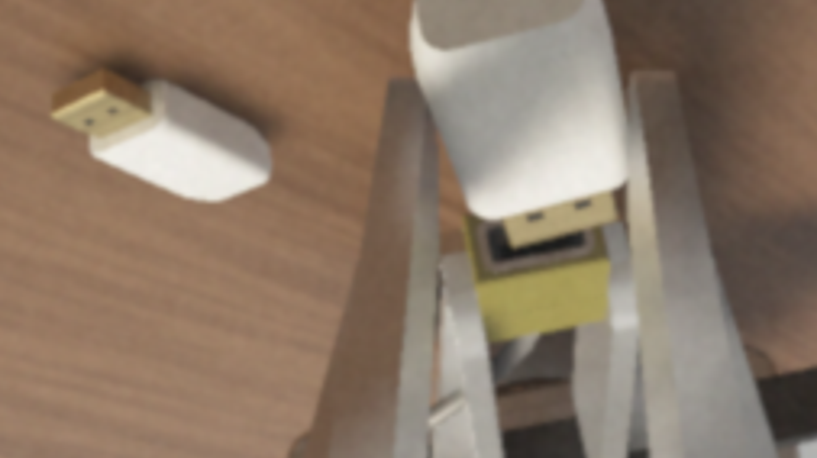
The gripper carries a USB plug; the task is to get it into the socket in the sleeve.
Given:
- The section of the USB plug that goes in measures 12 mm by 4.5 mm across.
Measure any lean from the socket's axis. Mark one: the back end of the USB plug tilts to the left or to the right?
left

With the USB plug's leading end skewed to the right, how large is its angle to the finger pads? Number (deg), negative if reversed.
8

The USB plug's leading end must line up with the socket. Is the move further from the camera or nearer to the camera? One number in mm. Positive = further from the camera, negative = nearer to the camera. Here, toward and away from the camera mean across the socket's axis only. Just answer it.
10.4

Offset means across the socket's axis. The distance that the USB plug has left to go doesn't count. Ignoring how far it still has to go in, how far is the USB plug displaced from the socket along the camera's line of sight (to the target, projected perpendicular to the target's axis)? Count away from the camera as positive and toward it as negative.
-10.4 mm

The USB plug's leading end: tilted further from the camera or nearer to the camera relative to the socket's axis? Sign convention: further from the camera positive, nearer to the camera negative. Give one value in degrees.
-4

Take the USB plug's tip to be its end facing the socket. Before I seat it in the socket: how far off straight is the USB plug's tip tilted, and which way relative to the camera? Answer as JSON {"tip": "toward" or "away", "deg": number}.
{"tip": "toward", "deg": 4}

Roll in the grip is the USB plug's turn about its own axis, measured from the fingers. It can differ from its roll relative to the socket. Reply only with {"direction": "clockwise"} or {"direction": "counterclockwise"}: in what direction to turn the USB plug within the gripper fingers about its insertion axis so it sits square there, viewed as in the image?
{"direction": "clockwise"}

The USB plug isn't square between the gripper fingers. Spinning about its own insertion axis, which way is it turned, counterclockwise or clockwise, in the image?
counterclockwise

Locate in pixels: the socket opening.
(535, 237)

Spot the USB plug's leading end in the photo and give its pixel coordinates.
(561, 216)

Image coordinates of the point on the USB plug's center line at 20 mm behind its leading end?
(535, 126)

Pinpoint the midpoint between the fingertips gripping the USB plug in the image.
(532, 122)

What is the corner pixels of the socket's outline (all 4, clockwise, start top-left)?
(484, 228), (578, 210), (587, 246), (492, 264)

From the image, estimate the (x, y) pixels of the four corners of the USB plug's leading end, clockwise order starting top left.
(505, 212), (609, 185), (618, 220), (513, 247)

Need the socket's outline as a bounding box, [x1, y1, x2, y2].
[484, 210, 587, 264]

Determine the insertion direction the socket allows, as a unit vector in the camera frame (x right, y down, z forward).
[-0.01, 0.42, 0.91]

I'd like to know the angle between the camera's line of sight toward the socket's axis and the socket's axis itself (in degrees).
22

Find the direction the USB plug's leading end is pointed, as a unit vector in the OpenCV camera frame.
[0.13, 0.47, 0.87]

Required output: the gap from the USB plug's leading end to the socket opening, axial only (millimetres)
31.1

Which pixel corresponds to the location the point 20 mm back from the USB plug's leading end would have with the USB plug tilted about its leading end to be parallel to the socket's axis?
(562, 136)

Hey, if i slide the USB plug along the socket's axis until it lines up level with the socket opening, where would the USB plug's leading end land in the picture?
(560, 310)
